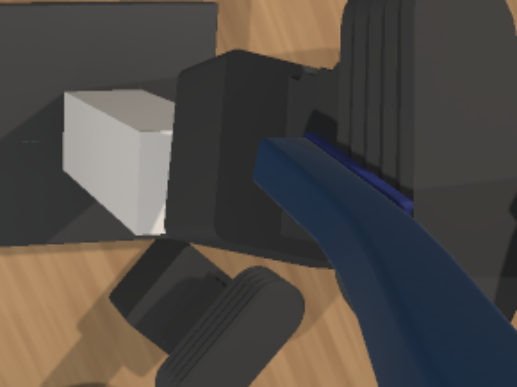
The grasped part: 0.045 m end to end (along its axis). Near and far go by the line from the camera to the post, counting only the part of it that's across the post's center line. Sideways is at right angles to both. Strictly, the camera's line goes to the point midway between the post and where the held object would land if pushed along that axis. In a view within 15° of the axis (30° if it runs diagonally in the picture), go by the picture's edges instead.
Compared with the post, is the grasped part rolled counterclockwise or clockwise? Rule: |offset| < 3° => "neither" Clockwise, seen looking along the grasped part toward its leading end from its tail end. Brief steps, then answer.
Across its leading end, its midline runs from (242, 253) to (253, 85)
Matched to the post, that would run from (262, 255) to (235, 83)
So it's rolled about 14° clockwise
Final answer: clockwise

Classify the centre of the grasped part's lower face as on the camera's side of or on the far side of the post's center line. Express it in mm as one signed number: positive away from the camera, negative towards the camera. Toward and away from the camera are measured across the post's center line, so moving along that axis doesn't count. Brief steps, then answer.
Leading end at (248, 166), post at (188, 182)
Gap along the axis ≈ 26.6 mm
Pushed straight on, it lands at (183, 135)
Its miss has a component of 28.3 px towards the camera
Scale that way ≈ 3.96 px/mm
Offset = 28.3 / 3.96 = 7.1 mm
Final answer: -7.1

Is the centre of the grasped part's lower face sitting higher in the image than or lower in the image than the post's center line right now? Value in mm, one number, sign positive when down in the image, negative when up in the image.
-8.9

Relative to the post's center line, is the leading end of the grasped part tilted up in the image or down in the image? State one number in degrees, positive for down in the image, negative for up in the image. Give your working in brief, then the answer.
Leading end at (248, 166)
30 mm back along its center line: (373, 149)
If it were straight, that would be at (361, 221)
The difference has a component of 68.7 px up in the image
At about 6.66 px/mm, that's 68.7 / 6.66 = 10.3 mm
Its tail end leans asin(10.3 / 30) = 20° that way, so its leading end points down in the image
Final answer: 20

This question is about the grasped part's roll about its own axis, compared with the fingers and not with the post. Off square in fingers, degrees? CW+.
+12°

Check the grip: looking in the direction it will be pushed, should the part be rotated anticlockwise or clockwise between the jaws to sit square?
It should be rotated anticlockwise between the jaws.

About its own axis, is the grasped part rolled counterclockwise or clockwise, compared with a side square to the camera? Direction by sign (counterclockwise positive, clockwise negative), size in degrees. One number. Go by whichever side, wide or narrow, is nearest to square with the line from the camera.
-18

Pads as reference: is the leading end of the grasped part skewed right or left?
left
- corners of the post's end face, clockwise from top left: (140, 132), (241, 128), (235, 230), (136, 235)
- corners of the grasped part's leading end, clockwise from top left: (177, 66), (327, 102), (321, 269), (161, 237)
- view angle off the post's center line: 32°
